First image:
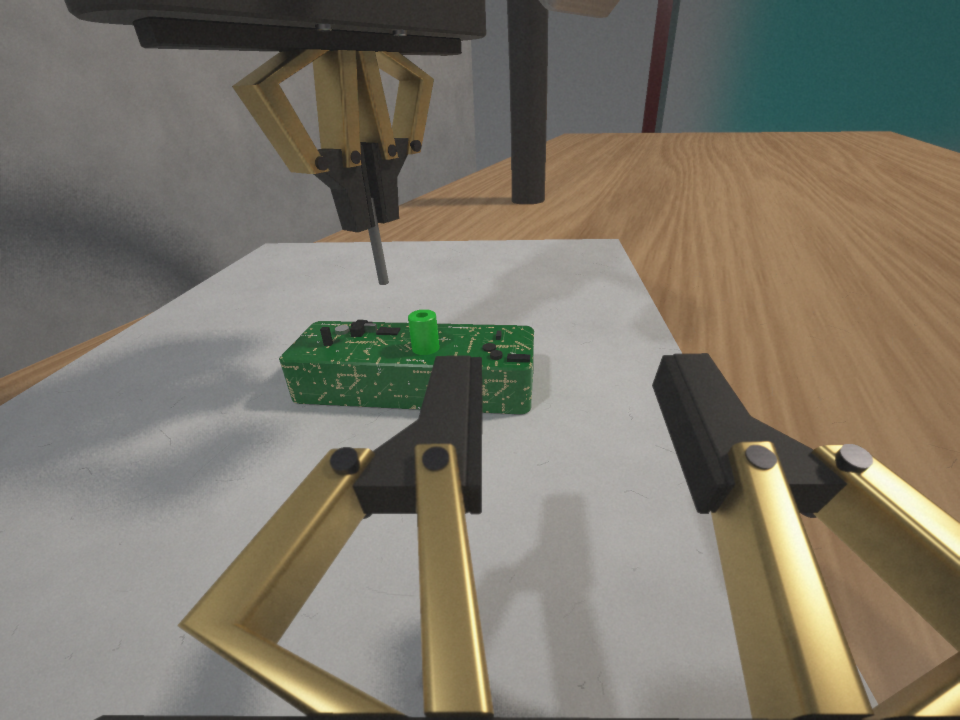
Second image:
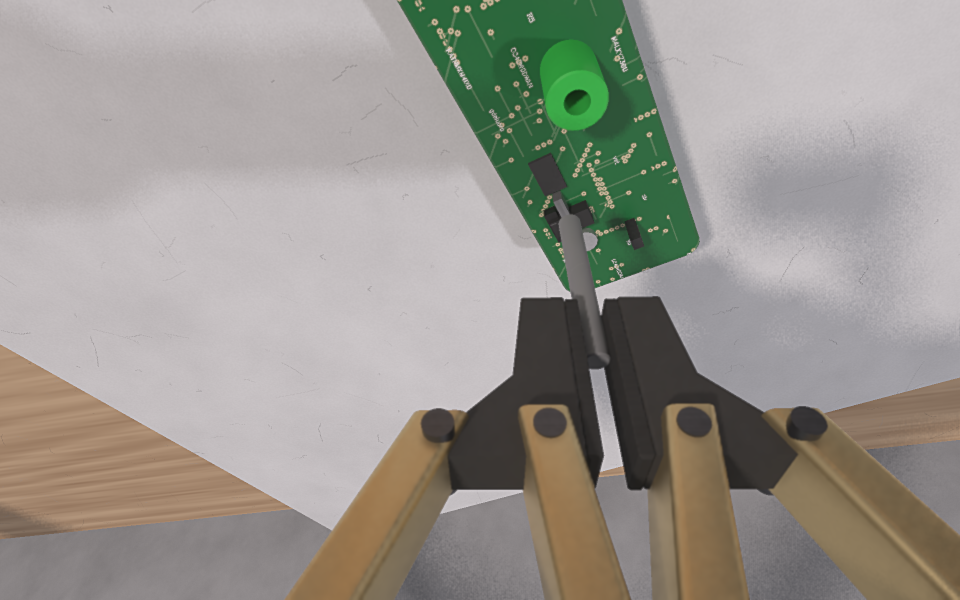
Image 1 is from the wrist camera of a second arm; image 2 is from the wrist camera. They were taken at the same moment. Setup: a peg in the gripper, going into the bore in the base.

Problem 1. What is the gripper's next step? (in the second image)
Shift the peg 6.7 mm right and 20.6 mm towards the camera. Then slide it straight in.
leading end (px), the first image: [384, 283]
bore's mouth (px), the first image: [421, 314]
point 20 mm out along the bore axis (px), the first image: [416, 271]
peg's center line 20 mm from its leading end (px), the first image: [375, 239]
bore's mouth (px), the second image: [577, 102]
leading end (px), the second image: [569, 222]
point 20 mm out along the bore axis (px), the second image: [591, 153]
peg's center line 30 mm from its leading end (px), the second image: [590, 328]
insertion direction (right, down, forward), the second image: [0.01, -0.70, 0.72]
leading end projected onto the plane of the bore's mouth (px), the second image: [564, 195]
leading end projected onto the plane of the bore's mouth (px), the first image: [387, 304]

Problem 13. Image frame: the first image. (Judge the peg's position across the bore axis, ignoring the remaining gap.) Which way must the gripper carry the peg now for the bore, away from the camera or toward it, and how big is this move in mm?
Toward the camera, 16.0 mm.

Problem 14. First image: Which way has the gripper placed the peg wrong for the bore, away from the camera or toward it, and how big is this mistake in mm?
Away from the camera, 16.0 mm.
